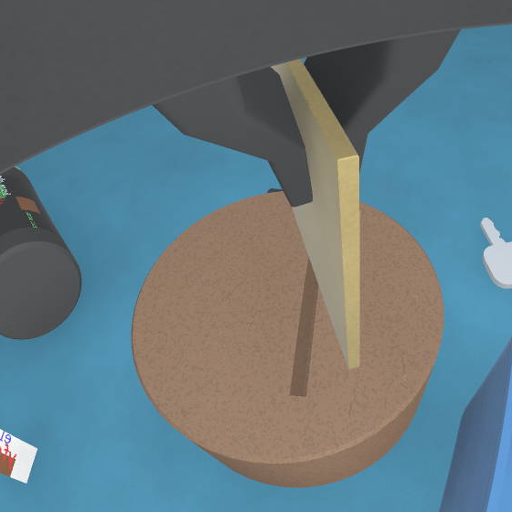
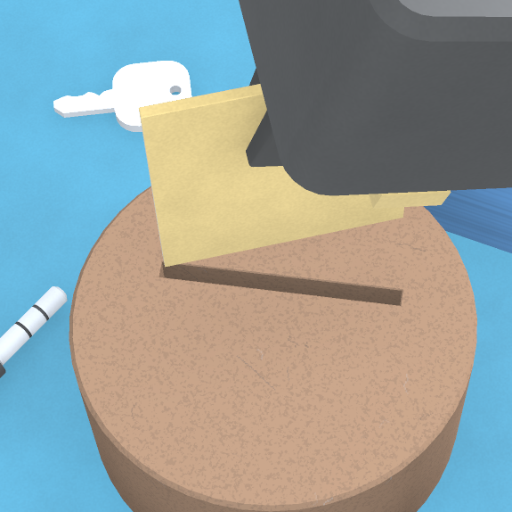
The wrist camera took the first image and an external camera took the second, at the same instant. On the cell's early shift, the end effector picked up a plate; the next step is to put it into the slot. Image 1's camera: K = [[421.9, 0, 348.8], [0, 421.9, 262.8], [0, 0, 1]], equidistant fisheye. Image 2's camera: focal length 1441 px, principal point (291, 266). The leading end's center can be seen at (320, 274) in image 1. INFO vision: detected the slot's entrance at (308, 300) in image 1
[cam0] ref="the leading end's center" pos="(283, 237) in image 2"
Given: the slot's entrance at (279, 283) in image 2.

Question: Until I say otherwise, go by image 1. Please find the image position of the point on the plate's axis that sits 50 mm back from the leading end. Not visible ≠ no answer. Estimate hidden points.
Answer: (303, 133)
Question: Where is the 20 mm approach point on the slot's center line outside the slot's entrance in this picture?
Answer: (302, 263)
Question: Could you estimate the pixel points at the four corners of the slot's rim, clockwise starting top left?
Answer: (312, 227), (324, 227), (305, 395), (289, 394)
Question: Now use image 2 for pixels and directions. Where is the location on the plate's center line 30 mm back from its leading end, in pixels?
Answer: (282, 174)
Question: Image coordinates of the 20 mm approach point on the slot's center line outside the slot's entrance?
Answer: (278, 245)
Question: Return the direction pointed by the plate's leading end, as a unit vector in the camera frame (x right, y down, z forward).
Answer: [0.00, 0.50, 0.87]
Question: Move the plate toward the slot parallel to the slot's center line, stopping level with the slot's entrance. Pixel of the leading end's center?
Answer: (284, 267)
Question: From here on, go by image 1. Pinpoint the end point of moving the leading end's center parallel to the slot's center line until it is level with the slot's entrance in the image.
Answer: (323, 302)
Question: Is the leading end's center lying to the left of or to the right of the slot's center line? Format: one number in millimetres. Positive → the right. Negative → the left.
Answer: +4.8
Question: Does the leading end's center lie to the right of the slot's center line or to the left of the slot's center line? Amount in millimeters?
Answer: right, 4.8 mm
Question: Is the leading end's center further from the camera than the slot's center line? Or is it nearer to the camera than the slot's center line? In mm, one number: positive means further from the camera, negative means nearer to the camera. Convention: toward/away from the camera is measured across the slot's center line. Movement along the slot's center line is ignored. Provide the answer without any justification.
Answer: -1.7
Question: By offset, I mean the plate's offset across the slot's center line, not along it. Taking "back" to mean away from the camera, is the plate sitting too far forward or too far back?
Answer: too far forward
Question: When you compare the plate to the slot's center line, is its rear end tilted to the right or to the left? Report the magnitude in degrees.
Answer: 0°
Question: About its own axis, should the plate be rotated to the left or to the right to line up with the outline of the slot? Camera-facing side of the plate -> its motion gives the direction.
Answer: left
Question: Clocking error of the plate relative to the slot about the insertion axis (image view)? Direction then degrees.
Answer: CCW 21 deg
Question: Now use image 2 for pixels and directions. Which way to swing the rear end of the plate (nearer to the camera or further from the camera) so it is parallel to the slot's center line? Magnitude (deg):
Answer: 0°
